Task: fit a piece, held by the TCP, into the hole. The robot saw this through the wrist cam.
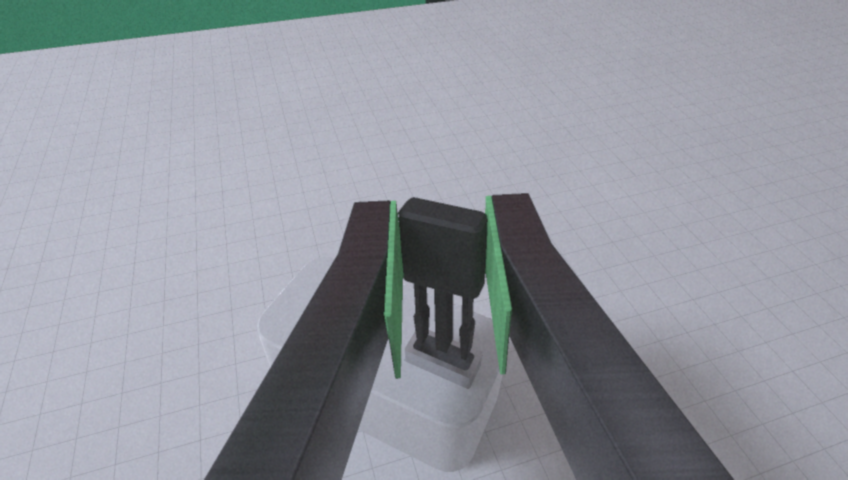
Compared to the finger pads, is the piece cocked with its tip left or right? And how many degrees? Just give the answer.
Left, 1°

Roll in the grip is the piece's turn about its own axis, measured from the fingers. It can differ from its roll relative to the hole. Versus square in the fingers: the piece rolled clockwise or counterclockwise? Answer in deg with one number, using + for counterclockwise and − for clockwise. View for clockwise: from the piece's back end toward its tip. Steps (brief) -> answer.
Across its tip, its midline runs from (420, 338) to (469, 353)
Square in the fingers, that would run from (418, 346) to (470, 344)
So it's rolled about 24° clockwise
Answer: -24

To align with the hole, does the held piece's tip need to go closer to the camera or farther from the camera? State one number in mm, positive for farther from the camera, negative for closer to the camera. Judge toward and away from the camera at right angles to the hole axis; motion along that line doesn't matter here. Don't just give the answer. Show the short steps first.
Tip at (444, 345), hole at (443, 351)
Gap along the axis ≈ 2.9 mm
Pushed straight in, it lands at (444, 351)
Its miss has a component of 0.1 px farther from the camera
Scale that way ≈ 2.9 px/mm
Offset = 0.1 / 2.9 = 0.0 mm
Answer: 0.0

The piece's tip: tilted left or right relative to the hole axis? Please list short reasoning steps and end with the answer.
Tip at (444, 345)
30 mm back along its center line: (443, 269)
If it were straight, that would be at (449, 278)
The difference has a component of 6.5 px left
At about 3.92 px/mm, that's 6.5 / 3.92 = 1.7 mm
Its back end leans asin(1.7 / 30) = 3° that way, so its tip points right
Answer: Right

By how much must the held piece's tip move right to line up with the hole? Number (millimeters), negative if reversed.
-0.2

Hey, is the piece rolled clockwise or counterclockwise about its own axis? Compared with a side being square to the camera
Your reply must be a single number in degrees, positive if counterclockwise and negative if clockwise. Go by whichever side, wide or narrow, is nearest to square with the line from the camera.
-22

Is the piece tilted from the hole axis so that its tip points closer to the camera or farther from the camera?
Closer

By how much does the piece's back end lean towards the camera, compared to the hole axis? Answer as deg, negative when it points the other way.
-6

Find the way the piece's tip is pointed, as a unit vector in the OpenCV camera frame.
[0.04, 0.79, 0.61]

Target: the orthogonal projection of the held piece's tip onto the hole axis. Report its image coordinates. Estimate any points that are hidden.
(443, 345)
